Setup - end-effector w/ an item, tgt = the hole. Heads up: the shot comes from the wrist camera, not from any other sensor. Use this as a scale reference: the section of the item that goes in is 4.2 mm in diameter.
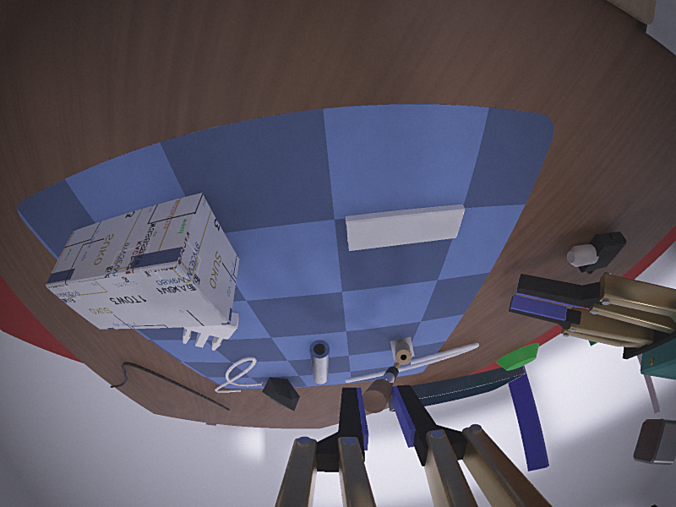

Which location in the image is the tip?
[397, 365]

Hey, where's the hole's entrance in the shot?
[403, 357]

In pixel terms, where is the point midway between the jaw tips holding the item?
[376, 394]

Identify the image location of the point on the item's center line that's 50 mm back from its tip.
[379, 392]

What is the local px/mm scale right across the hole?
1.4

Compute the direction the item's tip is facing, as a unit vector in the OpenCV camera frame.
[0.36, 0.09, 0.93]

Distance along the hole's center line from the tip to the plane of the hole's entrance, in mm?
11 mm

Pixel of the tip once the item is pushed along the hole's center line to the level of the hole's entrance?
[396, 359]

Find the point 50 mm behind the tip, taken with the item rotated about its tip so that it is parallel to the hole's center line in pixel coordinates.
[399, 398]

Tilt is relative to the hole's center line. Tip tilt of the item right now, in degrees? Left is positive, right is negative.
-10.6°

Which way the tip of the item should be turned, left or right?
It should be turned to the left.

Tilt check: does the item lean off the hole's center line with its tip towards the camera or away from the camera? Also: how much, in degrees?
away, 4.5 deg

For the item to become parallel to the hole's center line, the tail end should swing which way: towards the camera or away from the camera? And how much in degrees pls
away, 4.5 deg
